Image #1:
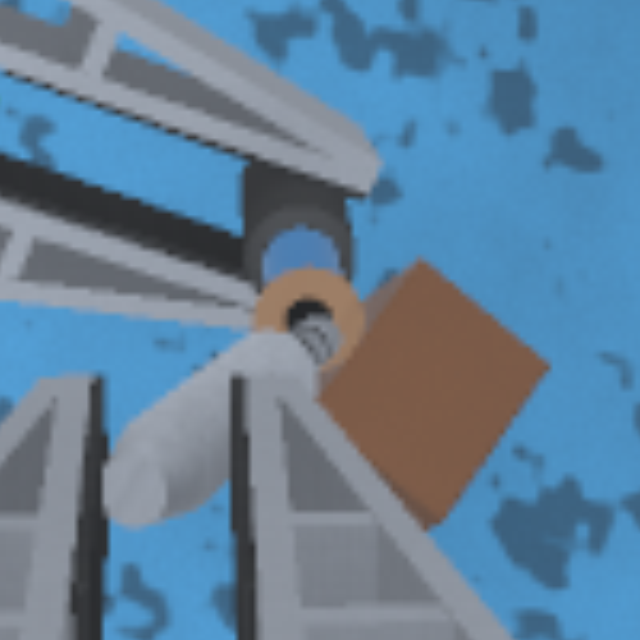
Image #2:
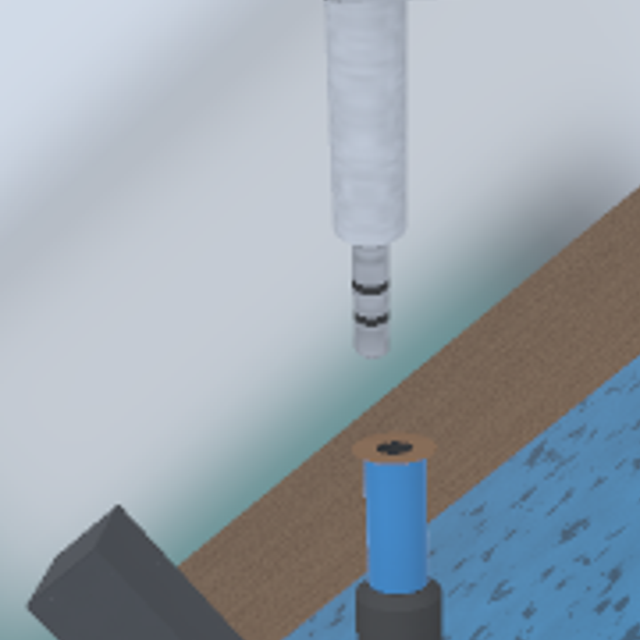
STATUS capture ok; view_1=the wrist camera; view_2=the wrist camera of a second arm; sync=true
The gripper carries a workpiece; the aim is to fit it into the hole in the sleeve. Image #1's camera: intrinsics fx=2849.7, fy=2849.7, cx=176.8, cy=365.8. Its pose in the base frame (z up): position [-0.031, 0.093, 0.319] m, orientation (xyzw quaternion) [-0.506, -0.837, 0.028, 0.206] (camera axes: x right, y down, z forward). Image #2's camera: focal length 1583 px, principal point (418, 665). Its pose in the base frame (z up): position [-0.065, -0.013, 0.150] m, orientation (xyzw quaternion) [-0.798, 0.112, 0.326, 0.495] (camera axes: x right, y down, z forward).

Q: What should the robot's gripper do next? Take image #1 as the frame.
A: Swing the workpiece's back end 16° right and 8° to the far side, pivoting on its tip. Shift the workpiece 0.7 mm left and 1.9 mm to the far side. Then slide it straight in.
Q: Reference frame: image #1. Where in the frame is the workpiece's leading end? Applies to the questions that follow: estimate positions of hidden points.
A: (320, 337)
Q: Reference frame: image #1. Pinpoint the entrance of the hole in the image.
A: (308, 320)
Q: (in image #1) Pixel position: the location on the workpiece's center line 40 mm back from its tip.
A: (158, 469)
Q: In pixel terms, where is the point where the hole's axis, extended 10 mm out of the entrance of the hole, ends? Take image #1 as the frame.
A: (313, 360)
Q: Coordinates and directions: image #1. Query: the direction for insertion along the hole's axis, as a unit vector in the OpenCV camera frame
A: [0.00, -0.32, 0.95]
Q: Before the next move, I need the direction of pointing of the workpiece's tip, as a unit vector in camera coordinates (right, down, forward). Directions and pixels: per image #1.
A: [0.30, -0.21, 0.93]
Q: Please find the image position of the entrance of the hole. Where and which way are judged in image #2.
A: (394, 448)
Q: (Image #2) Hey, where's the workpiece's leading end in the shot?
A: (372, 351)
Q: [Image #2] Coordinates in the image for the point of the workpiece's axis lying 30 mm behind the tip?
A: (366, 58)
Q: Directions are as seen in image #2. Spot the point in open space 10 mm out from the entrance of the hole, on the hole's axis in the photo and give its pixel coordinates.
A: (392, 353)
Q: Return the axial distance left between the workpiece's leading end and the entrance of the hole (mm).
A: 10.3 mm
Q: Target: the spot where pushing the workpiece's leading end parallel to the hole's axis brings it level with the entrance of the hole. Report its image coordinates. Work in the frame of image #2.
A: (375, 449)
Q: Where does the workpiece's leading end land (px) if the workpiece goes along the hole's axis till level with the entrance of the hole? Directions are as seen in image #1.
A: (314, 296)
